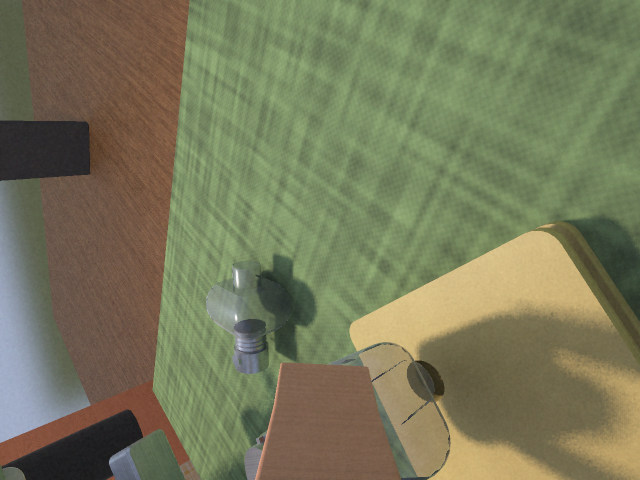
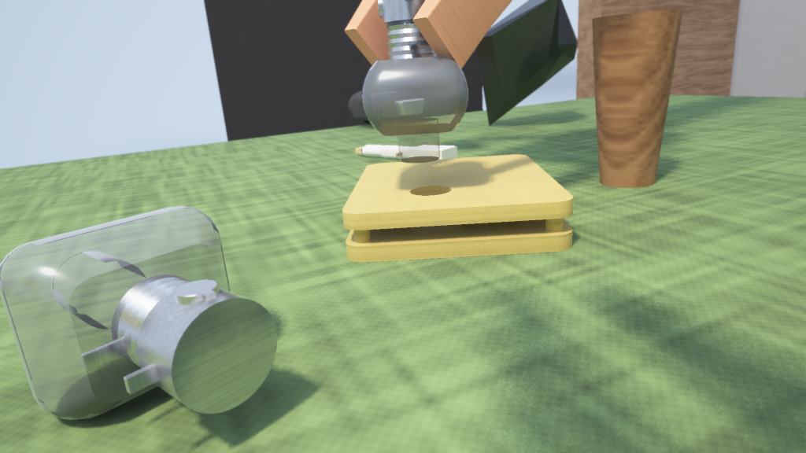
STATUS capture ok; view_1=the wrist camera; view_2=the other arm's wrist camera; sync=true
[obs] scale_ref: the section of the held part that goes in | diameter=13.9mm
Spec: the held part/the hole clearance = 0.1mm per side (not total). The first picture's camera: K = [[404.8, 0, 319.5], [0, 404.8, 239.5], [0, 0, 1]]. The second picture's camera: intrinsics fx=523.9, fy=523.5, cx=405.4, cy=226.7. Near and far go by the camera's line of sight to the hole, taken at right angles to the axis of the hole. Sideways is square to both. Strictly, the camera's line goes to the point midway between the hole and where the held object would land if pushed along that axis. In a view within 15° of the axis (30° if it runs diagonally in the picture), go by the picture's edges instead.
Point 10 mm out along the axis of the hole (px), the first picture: (407, 394)
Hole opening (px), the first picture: (424, 381)
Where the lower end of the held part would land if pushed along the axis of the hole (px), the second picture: (421, 187)

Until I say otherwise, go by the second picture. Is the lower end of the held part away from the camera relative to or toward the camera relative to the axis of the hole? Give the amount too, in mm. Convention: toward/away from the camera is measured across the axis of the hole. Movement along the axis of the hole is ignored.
Away, 5 mm

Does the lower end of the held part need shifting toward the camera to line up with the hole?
Yes
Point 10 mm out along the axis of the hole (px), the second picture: (429, 161)
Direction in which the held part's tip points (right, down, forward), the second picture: [0.07, 0.95, 0.29]
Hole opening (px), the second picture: (430, 190)
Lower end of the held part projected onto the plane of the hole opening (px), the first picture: (432, 368)
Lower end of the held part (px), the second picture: (419, 159)

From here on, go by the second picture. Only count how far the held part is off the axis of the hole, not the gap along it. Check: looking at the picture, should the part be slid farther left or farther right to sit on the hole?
Farther right

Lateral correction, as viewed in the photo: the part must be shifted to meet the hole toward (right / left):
Right
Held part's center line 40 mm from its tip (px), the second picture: (411, 35)
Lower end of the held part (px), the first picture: (415, 381)
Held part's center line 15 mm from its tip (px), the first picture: (384, 403)
